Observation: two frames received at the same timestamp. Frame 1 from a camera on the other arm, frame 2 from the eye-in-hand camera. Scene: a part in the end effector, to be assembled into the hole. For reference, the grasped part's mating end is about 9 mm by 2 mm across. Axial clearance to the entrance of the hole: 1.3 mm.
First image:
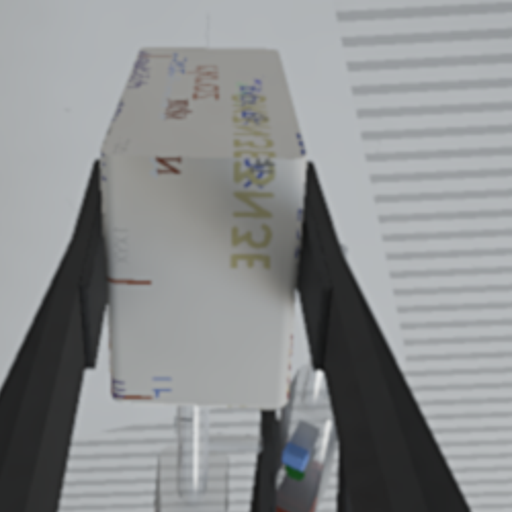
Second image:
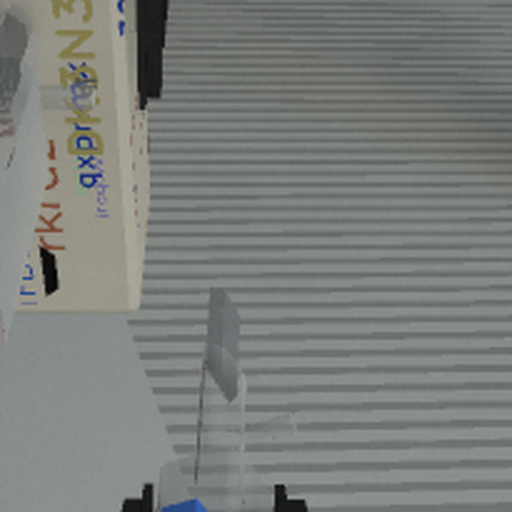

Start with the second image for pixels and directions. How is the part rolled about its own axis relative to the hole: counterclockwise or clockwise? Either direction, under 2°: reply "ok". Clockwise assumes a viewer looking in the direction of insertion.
counterclockwise

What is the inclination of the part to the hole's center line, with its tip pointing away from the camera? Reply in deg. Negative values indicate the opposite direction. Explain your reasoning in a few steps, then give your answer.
If it were straight, the part would be seen about 34° from end-on
It's seen about 39° from end-on
Its back end leans 39 - 34 = 5° farther from the camera, so its tip points closer to the camera
Answer: -5
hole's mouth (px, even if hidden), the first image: (199, 257)
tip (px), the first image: (339, 254)
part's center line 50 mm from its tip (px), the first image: (310, 421)
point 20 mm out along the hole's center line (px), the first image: (198, 338)
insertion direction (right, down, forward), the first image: [0.01, -0.92, -0.40]
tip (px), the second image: (227, 304)
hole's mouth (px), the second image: (49, 271)
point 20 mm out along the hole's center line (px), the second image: (33, 344)
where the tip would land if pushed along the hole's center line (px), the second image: (226, 299)
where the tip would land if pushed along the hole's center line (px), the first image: (340, 248)

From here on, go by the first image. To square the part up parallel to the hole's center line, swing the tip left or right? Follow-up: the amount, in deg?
left, 3°

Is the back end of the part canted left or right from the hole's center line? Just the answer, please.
left

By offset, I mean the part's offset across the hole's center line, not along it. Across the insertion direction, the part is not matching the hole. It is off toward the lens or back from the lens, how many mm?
Back from the lens, 7.8 mm.

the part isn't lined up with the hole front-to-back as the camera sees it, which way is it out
back, away from the camera
